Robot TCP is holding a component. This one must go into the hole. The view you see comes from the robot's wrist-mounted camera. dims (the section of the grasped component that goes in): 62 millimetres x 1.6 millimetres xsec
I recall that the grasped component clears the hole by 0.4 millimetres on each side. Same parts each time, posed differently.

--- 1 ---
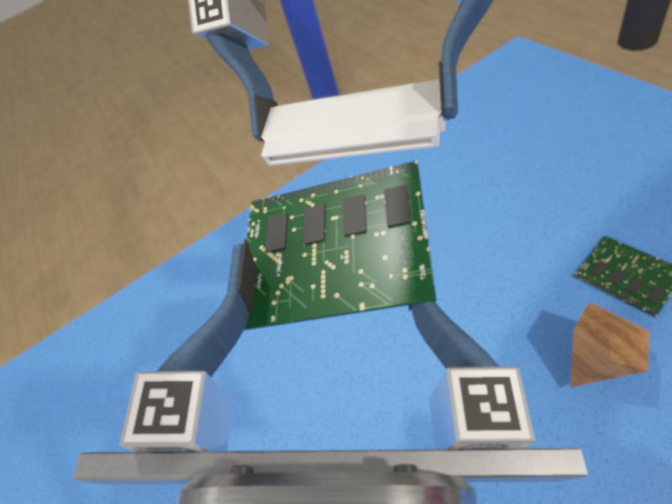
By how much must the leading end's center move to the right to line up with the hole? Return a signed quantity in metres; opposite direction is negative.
+0.0028
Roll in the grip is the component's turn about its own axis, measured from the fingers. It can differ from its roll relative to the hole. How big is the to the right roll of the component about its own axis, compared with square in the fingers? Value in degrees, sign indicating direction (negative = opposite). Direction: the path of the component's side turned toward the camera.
-18
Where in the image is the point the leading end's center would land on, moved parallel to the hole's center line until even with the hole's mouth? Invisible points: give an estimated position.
[336, 152]
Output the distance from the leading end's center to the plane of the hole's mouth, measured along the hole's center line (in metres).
0.0142 m

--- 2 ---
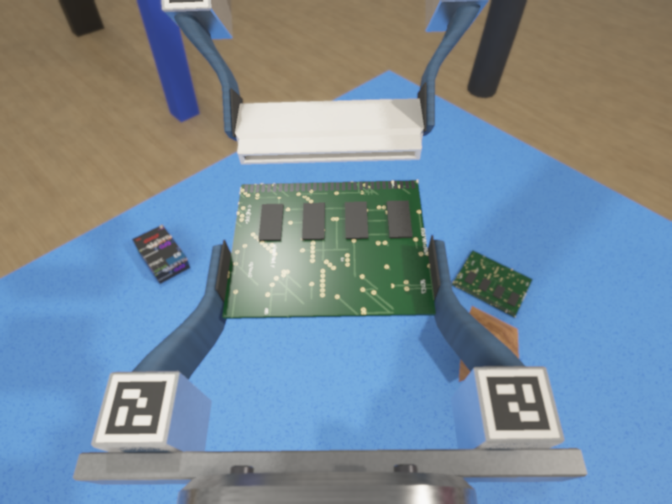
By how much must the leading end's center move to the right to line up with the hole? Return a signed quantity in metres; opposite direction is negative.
0.0000
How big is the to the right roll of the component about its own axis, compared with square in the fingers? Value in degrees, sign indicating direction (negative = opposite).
0
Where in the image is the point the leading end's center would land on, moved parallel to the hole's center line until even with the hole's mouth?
[329, 156]
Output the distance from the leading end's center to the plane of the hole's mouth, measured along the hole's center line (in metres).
0.0126 m

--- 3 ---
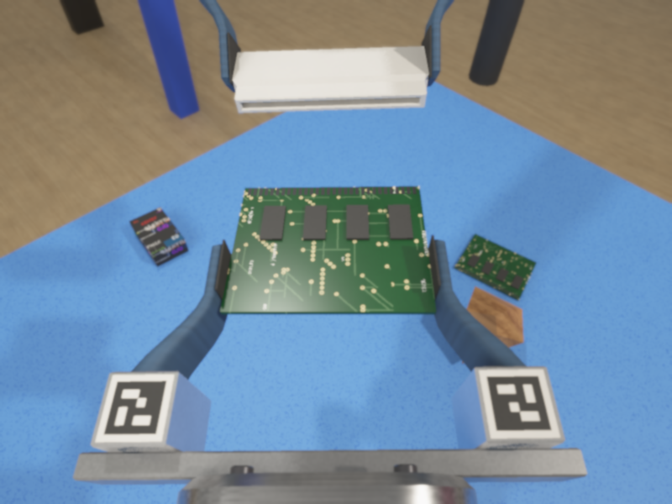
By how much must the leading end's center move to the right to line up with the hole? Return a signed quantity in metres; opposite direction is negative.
-0.0005
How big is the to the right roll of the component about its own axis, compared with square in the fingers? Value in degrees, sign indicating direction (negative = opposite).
0
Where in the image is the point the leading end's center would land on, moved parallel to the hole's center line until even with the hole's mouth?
[331, 140]
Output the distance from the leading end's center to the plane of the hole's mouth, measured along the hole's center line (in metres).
0.0239 m

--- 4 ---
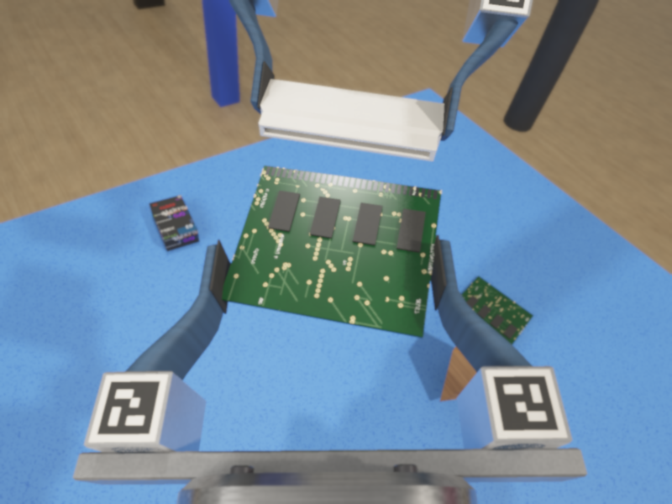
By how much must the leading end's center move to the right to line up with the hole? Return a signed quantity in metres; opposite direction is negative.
-0.0042
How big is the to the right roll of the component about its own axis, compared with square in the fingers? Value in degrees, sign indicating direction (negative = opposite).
-1
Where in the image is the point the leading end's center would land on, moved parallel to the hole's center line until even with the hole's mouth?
[358, 138]
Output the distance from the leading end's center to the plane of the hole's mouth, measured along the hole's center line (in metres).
0.0199 m

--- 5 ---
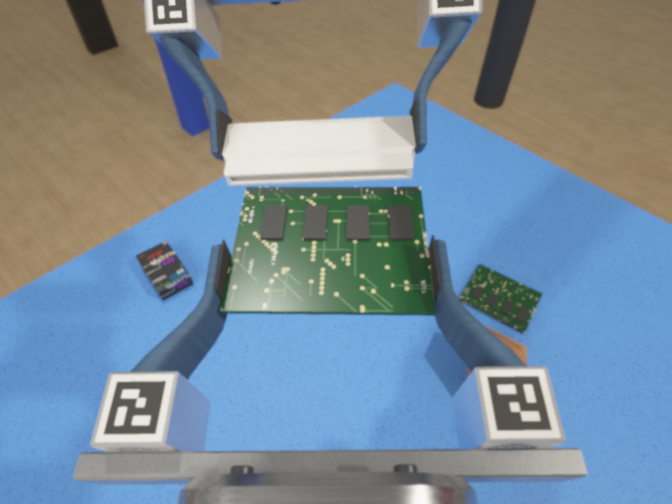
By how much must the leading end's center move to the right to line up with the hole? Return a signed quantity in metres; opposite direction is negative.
-0.0053
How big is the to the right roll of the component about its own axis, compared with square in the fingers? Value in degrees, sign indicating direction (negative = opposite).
0
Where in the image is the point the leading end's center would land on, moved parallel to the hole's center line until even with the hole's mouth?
[332, 181]
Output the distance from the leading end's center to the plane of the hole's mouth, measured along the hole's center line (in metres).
0.0032 m
